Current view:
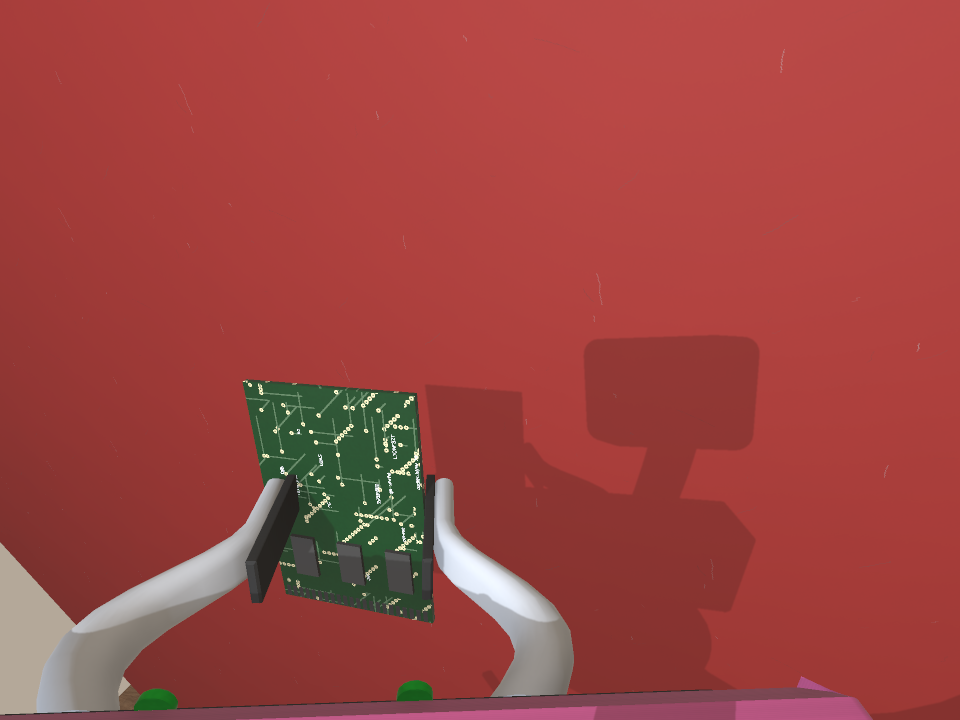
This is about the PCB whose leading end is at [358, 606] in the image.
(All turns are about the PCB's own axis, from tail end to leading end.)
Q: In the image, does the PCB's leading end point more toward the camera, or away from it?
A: away
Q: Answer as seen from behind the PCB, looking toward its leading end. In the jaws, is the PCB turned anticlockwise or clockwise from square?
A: clockwise
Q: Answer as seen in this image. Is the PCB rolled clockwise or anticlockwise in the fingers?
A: clockwise
